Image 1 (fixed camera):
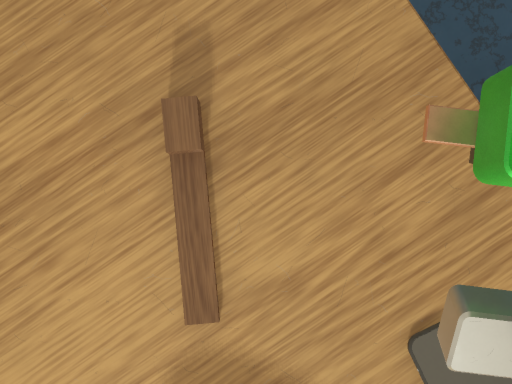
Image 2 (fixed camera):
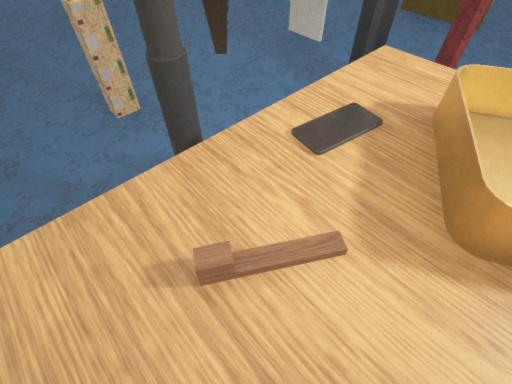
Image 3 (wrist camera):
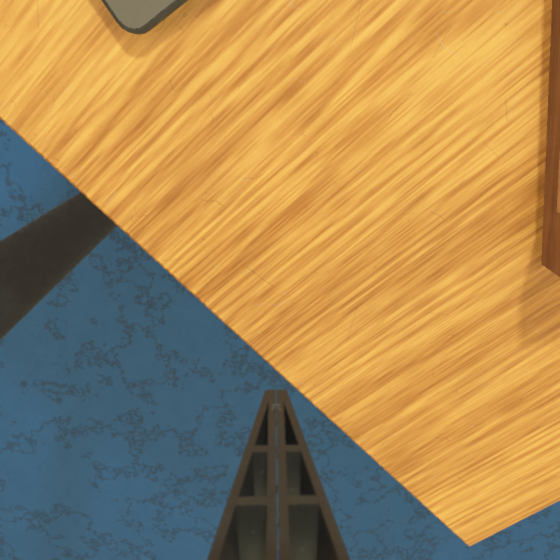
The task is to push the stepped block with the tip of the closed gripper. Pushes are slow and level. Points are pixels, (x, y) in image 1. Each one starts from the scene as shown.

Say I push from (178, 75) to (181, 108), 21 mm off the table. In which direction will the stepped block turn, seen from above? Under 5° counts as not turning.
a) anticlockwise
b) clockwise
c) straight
c

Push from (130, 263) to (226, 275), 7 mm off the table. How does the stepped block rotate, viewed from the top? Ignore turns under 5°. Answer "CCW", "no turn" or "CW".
CCW

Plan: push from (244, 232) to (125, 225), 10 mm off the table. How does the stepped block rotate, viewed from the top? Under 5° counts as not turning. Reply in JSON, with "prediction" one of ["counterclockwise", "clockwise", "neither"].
{"prediction": "clockwise"}

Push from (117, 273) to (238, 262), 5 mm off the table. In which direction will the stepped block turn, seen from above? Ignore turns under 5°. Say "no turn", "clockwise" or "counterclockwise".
counterclockwise

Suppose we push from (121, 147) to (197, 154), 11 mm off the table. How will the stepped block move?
It slides, and turns clockwise by about 15° (seen from above).

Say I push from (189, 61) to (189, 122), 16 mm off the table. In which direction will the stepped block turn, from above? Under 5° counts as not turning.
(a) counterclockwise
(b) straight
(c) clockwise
b

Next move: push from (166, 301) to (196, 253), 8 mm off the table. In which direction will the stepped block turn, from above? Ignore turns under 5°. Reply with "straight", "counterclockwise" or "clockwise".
counterclockwise

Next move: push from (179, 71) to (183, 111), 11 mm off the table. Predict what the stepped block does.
It slides along with almost no turn.

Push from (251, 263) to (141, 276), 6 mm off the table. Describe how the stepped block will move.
It slides, and turns clockwise by about 35° (seen from above).

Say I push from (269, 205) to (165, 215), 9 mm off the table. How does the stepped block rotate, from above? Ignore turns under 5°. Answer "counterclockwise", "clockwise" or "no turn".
clockwise
